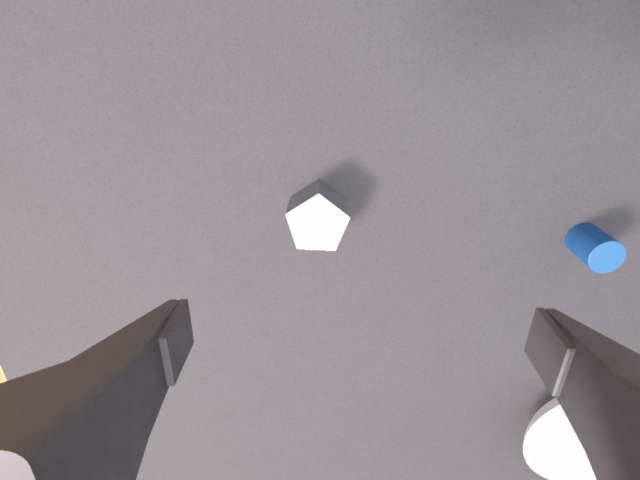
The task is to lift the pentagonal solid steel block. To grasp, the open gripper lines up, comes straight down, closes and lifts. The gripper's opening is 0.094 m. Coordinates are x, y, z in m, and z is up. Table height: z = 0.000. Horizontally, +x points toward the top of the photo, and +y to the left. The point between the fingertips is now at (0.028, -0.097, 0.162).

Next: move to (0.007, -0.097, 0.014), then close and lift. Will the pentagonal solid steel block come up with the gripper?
Yes

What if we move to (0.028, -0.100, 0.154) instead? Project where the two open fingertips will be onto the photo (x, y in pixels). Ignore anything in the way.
(208, 305) and (527, 313)

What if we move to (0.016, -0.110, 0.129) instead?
(258, 295) and (519, 301)

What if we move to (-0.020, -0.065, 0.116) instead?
(163, 348) and (383, 353)
